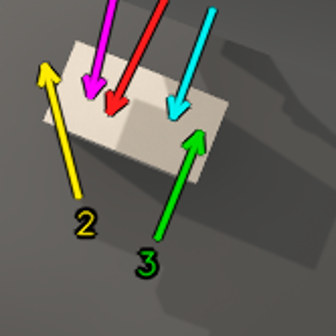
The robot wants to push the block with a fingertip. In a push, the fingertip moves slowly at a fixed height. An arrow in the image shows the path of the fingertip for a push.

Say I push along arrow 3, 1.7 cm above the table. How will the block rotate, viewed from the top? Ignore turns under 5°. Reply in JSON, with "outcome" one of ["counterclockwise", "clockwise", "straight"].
{"outcome": "counterclockwise"}
